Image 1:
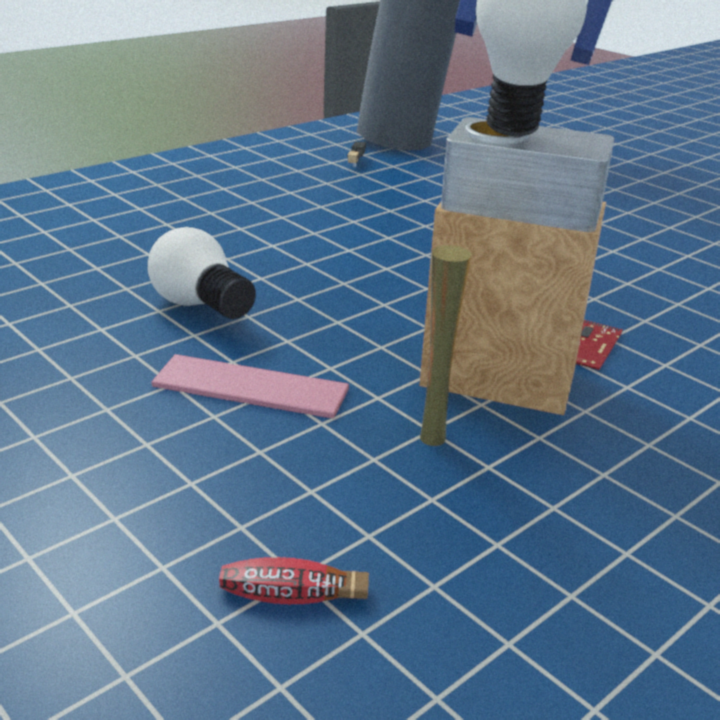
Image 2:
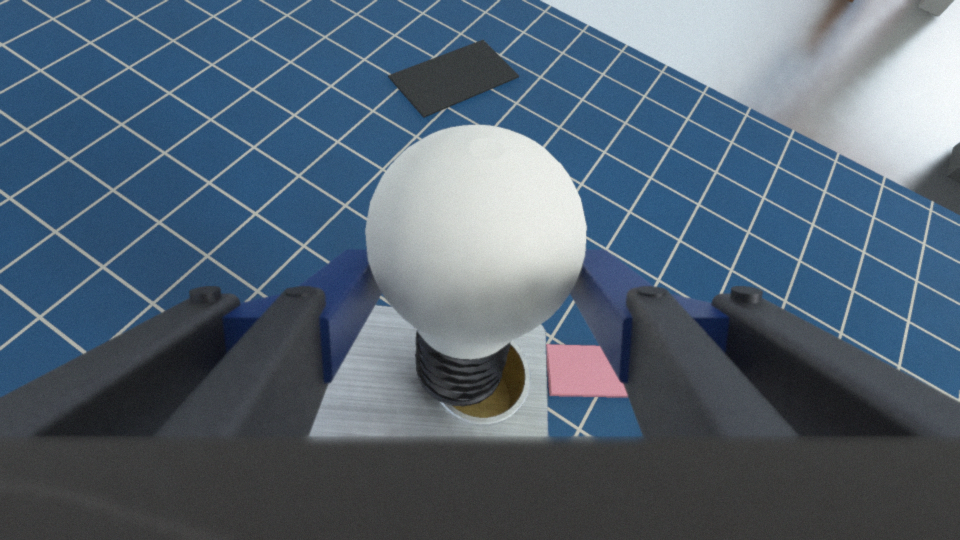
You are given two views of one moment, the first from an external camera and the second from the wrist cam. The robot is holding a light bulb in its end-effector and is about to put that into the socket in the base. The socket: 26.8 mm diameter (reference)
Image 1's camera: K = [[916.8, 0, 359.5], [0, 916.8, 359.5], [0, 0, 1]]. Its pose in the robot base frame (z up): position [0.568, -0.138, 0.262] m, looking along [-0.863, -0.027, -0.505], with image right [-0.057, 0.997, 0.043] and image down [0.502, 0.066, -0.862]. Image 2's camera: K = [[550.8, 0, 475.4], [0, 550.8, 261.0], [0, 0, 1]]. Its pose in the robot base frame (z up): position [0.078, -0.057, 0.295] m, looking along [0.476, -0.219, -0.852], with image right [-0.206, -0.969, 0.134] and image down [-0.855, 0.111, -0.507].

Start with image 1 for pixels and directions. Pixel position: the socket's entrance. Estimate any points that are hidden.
[497, 128]
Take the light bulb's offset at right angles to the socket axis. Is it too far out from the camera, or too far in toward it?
Too far in toward the camera, 0.8 mm.
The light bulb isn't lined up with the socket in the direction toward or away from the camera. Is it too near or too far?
Too near
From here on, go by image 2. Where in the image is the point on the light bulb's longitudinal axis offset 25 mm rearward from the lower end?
[465, 318]
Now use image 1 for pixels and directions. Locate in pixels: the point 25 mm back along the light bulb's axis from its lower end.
[520, 74]
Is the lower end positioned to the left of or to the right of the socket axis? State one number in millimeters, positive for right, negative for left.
6.9
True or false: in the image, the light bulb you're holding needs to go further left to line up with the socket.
True
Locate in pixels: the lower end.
[512, 124]
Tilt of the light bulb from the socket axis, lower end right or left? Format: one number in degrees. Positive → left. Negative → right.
1
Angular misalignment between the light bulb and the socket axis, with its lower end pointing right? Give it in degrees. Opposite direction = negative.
-1
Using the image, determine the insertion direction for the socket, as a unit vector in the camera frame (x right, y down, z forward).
[-0.04, 0.86, 0.50]
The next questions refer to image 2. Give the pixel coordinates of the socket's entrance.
[481, 372]
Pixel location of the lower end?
[459, 368]
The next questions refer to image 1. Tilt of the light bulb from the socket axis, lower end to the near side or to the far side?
Far side
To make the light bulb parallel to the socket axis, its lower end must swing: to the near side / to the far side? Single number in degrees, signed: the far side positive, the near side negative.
-11
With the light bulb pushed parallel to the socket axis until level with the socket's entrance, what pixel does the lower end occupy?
[511, 130]
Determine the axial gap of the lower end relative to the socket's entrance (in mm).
2.7
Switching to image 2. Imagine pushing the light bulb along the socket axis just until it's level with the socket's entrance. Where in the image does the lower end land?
[458, 371]
